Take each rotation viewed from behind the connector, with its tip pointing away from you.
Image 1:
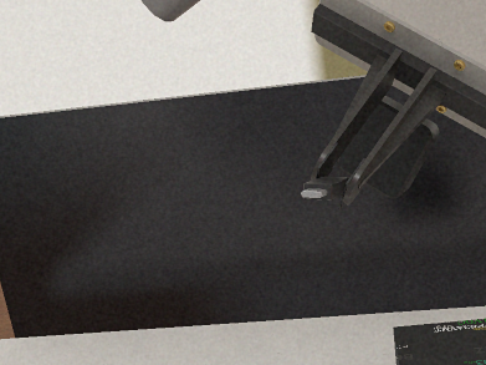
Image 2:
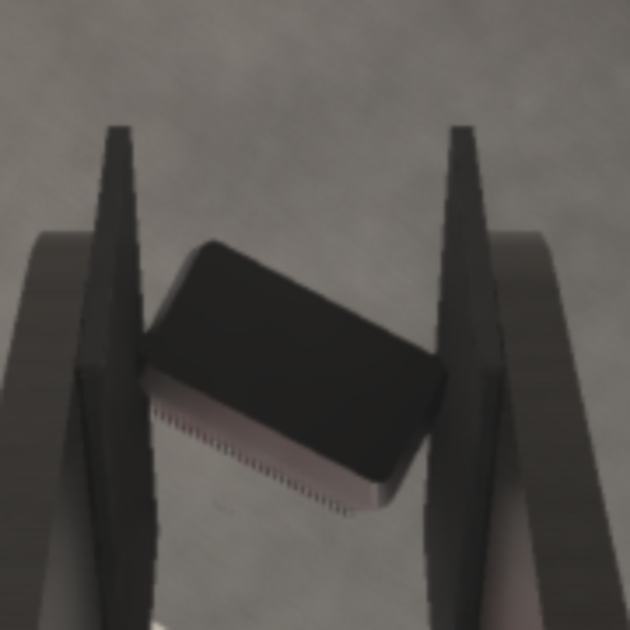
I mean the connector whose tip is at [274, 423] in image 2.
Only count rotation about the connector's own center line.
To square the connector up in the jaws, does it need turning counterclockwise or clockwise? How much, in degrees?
counterclockwise, 28 degrees
